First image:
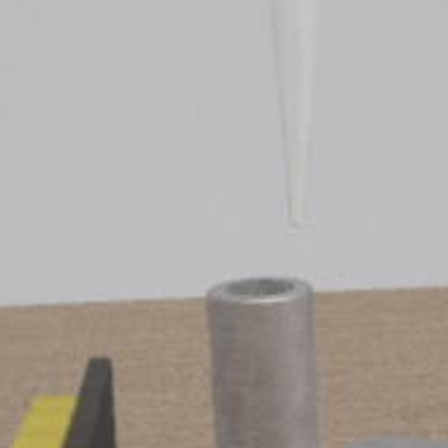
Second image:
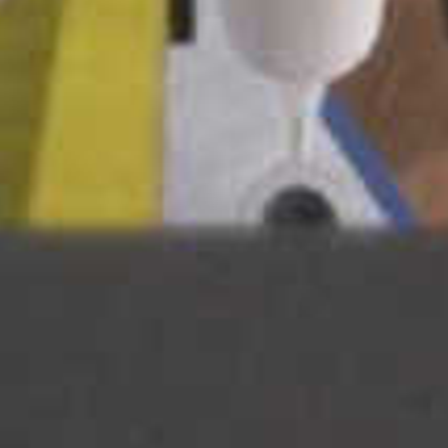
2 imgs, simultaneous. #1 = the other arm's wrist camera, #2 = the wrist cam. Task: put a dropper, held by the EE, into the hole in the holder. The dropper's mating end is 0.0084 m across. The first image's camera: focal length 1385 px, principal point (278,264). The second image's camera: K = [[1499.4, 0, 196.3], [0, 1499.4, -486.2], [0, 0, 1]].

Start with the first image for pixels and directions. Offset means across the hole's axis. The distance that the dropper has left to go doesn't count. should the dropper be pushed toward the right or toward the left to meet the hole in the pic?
toward the left
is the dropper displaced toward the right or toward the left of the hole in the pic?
toward the right
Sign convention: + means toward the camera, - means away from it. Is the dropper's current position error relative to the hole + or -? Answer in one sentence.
The error is -.
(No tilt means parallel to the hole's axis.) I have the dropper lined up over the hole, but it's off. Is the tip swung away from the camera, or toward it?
Toward the camera.
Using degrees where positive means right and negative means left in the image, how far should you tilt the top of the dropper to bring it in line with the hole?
-3°
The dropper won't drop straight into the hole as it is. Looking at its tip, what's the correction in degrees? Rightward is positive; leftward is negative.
+3°
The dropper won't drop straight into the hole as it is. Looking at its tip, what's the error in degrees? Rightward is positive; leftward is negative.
-3°
